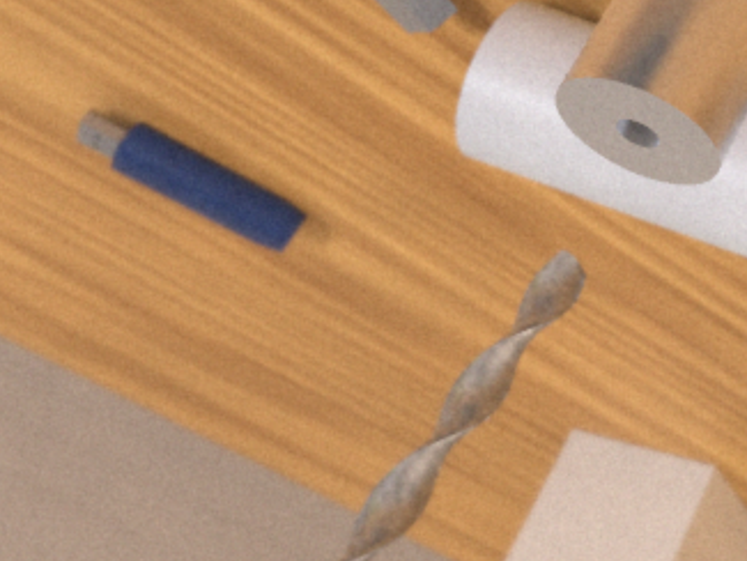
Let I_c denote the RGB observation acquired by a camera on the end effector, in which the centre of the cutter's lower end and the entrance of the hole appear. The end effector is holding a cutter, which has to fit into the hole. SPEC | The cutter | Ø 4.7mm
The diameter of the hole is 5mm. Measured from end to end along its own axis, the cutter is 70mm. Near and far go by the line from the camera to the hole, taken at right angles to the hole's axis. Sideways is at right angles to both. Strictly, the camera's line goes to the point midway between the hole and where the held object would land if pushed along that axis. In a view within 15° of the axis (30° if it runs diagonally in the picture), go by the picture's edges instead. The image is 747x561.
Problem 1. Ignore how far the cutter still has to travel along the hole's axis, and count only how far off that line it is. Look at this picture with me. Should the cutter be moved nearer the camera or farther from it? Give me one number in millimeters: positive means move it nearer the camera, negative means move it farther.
+3 mm
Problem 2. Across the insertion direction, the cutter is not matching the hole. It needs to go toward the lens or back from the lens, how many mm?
Toward the lens, 3 mm.
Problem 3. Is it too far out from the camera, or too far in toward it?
Too far out from the camera, 3 mm.
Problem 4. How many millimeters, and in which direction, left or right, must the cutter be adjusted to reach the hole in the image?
1 mm, left
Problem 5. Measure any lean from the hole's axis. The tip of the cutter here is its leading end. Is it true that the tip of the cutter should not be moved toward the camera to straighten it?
No
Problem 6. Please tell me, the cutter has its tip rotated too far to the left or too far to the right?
Too far to the right.
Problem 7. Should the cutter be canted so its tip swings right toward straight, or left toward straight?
Left
